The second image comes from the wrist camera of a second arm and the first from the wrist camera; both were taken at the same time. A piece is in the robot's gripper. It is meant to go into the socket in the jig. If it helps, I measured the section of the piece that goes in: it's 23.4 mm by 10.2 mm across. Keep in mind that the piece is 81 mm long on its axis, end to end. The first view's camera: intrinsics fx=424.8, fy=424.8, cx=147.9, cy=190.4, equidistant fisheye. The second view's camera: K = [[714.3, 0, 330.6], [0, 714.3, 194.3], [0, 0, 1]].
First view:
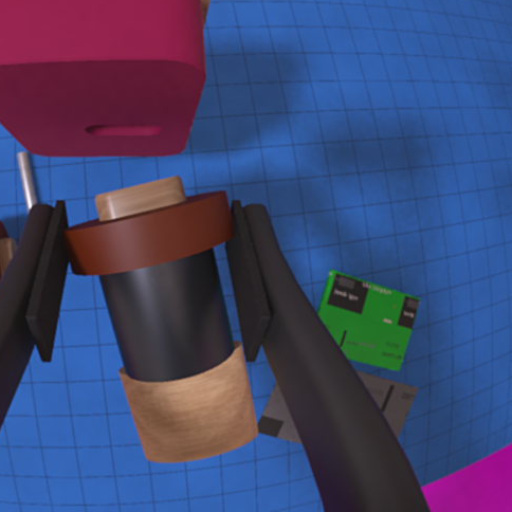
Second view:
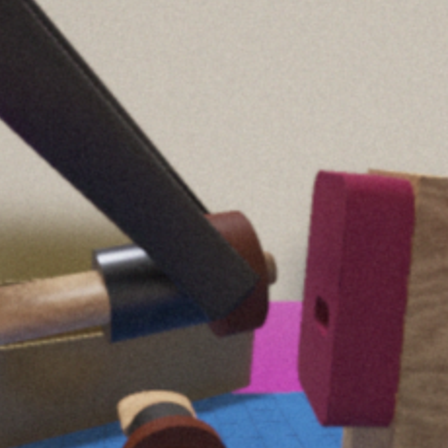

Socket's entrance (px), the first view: (122, 130)
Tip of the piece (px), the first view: (136, 185)
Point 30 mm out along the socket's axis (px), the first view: (121, 227)
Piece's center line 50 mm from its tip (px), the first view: (180, 360)
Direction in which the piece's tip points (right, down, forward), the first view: [-0.24, -0.97, -0.02]
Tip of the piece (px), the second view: (264, 265)
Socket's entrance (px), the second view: (321, 315)
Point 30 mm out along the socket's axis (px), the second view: (228, 310)
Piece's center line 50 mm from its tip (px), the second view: (98, 296)
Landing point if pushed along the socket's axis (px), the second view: (328, 269)
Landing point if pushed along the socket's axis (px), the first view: (137, 111)
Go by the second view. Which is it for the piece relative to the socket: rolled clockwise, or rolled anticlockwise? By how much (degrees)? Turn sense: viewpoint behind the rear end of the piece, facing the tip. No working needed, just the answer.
Anticlockwise, 2.5°
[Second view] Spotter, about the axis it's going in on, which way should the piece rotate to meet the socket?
Clockwise
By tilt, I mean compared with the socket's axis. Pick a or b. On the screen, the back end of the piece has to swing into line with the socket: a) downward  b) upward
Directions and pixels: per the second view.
b
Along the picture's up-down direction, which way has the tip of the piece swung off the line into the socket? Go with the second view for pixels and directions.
Upward
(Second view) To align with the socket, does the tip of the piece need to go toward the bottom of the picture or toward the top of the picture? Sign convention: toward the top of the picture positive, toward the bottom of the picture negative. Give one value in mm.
-14.7
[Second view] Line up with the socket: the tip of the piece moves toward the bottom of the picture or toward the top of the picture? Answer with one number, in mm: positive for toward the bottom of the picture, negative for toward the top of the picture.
14.7
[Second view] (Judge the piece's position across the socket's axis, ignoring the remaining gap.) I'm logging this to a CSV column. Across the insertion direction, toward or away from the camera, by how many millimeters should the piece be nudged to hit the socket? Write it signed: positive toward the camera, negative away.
-7.8
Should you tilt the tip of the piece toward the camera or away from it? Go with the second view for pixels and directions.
toward
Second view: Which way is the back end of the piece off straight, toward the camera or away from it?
Toward the camera, by 11.6°.
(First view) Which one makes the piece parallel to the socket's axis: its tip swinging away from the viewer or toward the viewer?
Away
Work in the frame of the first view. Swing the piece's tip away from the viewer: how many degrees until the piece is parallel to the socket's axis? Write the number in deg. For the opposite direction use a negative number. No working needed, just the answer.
11.0
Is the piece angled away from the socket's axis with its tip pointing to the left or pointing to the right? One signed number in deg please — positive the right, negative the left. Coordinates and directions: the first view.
-14.2
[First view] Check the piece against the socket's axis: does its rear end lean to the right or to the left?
Right
